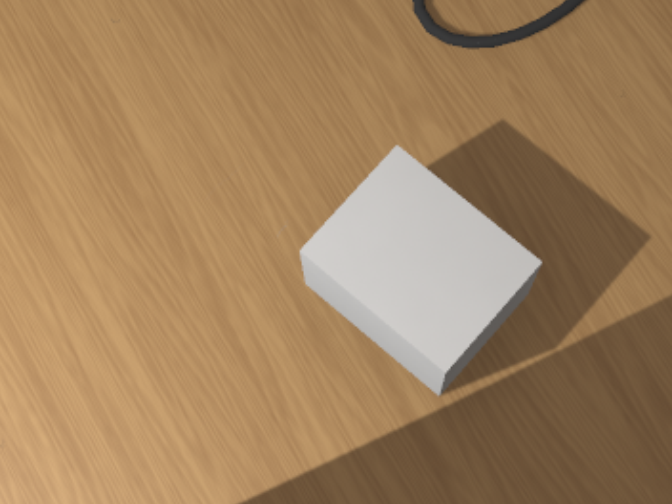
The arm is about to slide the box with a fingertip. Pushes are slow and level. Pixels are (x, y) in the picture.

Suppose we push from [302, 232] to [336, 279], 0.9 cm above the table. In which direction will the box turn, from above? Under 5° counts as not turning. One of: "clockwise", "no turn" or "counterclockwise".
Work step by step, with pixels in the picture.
In the picture, it goes mostly down.
The center of mass is at [418, 273]. Projected to the push's height, it's at [417, 284].
The push's line passes left of the center of mass.
Pushing down, left of the center of mass, turns it counterclockwise.
Answer: counterclockwise
